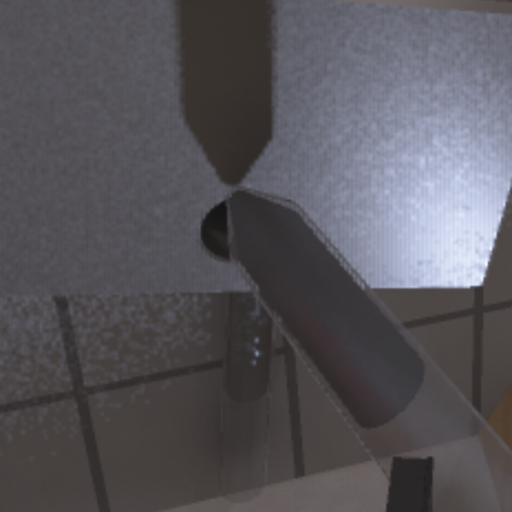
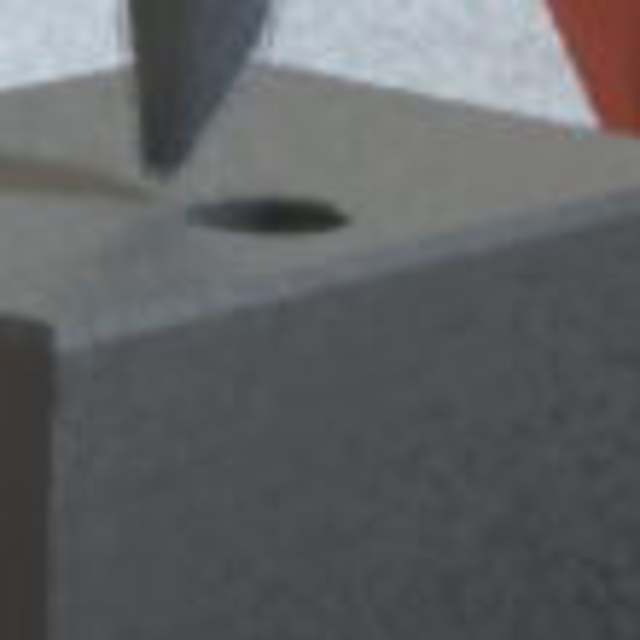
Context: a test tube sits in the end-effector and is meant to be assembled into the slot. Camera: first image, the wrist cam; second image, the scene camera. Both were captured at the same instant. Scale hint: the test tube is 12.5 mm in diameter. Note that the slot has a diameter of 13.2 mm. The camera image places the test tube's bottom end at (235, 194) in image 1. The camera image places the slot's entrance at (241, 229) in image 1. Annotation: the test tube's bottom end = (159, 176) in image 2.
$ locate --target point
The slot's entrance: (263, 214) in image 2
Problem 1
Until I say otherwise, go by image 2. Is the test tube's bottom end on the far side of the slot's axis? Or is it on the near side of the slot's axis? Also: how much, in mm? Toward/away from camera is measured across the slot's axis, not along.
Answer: Far side, 3.7 mm
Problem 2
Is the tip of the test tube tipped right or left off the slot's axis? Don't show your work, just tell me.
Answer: Left
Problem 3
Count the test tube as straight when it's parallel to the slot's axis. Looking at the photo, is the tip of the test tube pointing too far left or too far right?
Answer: It's pointing too far left.
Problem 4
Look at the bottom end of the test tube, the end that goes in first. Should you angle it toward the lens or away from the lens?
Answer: away
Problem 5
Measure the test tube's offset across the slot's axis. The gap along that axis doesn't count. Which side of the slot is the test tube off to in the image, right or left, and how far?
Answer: Left, 8.1 mm
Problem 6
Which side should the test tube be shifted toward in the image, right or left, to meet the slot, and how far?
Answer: Right, 8.1 mm
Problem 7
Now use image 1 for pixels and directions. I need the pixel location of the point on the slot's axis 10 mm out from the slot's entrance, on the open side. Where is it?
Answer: (244, 274)
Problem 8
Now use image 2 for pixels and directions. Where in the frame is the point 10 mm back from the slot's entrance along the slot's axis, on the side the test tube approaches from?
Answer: (269, 84)
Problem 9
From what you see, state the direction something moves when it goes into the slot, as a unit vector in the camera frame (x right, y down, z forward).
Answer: [-0.04, 0.93, 0.38]
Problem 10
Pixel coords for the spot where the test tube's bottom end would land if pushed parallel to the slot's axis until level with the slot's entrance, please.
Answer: (158, 199)
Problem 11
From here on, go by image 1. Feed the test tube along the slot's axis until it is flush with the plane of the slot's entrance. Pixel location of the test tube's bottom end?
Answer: (235, 187)
